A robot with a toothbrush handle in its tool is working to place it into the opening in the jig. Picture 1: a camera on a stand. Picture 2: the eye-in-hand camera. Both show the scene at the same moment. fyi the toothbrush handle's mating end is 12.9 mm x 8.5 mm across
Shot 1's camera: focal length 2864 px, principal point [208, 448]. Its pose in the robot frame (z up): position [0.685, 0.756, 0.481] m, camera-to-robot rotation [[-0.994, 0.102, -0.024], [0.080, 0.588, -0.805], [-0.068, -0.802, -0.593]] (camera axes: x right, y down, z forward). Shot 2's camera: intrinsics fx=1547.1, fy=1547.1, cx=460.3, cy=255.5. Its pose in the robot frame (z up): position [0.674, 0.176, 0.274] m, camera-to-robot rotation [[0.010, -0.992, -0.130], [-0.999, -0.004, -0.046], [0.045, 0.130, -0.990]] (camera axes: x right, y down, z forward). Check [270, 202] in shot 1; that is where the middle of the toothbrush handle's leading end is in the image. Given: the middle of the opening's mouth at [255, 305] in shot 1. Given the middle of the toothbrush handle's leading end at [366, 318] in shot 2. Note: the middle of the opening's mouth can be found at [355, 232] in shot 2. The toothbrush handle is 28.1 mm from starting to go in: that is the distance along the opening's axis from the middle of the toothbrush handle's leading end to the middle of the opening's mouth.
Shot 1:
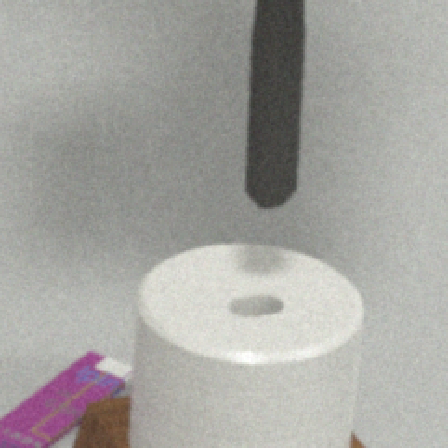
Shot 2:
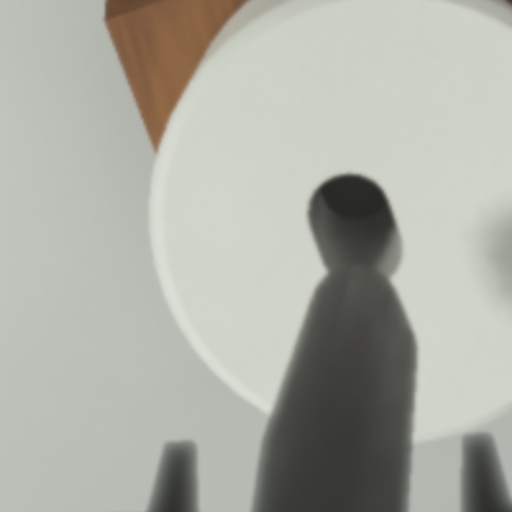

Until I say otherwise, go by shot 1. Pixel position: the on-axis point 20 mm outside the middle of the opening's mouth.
[261, 233]

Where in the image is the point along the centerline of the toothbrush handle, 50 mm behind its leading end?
[279, 15]

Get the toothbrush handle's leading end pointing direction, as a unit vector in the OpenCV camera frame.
[-0.03, 0.79, 0.62]

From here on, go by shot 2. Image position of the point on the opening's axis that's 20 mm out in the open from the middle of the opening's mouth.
[360, 279]

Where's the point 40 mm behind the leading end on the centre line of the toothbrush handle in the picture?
[338, 462]

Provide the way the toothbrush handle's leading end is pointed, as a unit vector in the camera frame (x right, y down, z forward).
[-0.01, -0.22, 0.98]

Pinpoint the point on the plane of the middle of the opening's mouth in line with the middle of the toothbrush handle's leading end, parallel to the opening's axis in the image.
[359, 246]

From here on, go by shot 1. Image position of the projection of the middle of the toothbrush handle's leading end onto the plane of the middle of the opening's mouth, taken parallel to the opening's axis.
[262, 305]

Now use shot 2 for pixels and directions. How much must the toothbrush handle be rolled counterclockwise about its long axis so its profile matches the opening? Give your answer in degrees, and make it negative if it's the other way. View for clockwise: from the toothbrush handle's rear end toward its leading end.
-3

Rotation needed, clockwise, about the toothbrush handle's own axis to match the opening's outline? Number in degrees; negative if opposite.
3

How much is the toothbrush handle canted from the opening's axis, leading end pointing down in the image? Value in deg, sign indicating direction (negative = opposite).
2

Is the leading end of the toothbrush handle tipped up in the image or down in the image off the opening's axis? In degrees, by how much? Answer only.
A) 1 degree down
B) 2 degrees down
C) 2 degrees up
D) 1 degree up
B

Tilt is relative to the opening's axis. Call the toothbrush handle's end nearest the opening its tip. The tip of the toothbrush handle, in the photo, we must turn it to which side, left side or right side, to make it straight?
left

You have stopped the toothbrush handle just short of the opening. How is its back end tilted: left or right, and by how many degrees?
Left, 4°

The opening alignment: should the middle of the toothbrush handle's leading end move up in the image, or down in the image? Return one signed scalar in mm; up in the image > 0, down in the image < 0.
1.7

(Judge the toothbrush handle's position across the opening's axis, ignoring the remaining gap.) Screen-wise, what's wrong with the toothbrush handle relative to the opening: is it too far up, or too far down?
It's too far down on the screen.

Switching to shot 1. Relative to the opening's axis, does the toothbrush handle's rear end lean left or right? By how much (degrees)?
left, 2 degrees

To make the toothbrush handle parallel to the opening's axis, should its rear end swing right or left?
right
